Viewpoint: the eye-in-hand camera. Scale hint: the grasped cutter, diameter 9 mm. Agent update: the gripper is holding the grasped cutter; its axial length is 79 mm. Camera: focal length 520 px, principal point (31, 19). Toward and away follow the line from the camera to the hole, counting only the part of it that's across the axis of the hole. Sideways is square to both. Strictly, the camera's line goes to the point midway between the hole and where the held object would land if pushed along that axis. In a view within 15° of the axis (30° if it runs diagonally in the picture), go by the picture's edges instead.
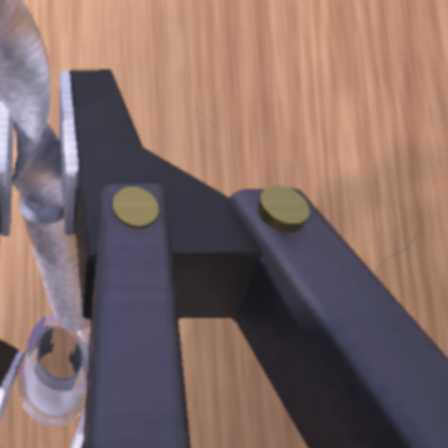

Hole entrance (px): (61, 349)
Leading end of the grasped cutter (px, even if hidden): (76, 307)
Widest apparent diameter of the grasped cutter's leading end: 39 px
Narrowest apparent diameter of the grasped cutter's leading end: 37 px
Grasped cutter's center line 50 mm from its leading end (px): (29, 128)
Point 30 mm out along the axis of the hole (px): (77, 294)
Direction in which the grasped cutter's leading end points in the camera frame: [0.18, 0.80, 0.57]
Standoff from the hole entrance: 14.2 mm
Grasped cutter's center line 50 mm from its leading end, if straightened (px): (117, 164)

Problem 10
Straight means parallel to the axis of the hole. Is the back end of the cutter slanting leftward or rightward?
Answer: It slants leftward.

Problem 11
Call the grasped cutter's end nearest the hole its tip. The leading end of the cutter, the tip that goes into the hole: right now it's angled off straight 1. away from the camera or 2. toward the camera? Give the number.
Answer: 2

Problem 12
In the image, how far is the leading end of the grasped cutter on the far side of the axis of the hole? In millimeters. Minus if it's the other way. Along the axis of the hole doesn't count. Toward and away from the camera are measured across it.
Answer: +3.6
